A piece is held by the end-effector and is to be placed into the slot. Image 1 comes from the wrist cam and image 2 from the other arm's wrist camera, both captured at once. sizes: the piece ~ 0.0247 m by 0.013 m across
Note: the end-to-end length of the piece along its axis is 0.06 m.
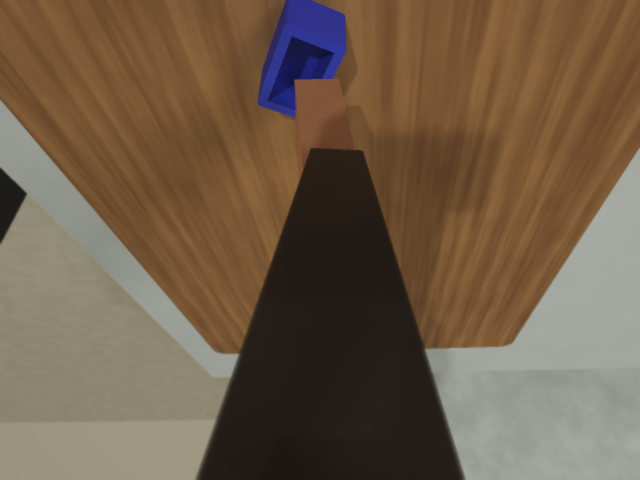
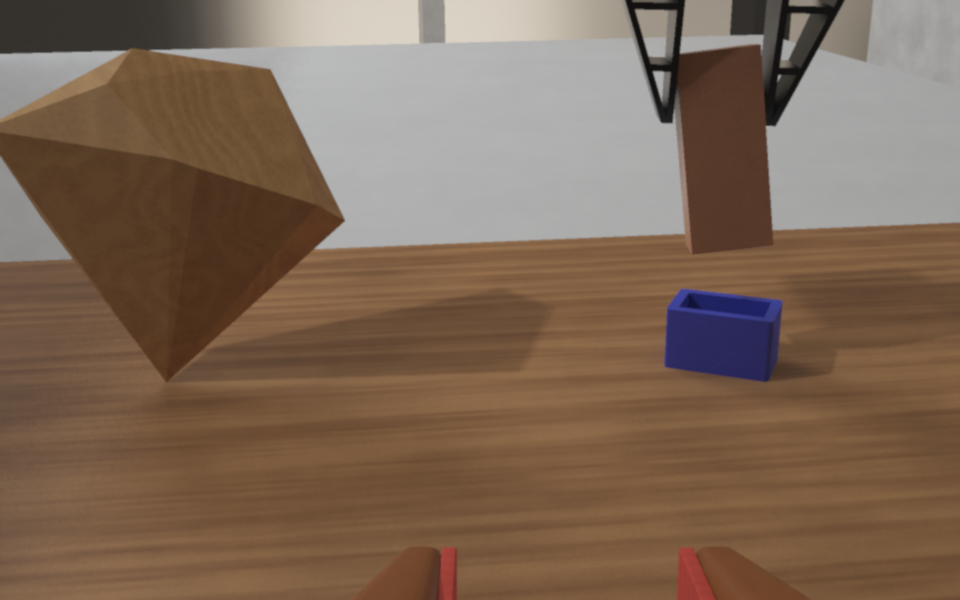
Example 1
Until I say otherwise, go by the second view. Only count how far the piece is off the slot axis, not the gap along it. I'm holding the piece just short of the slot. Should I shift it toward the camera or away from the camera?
I should shift it toward the camera.
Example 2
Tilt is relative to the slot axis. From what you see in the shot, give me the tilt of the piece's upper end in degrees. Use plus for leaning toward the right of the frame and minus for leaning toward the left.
-8°
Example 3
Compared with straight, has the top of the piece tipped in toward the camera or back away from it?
It has tipped 4 degrees back away from the camera.
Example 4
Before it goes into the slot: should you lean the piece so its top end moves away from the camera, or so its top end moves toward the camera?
toward
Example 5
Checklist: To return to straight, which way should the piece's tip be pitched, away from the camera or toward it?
The tip should be pitched 4° away from the camera.
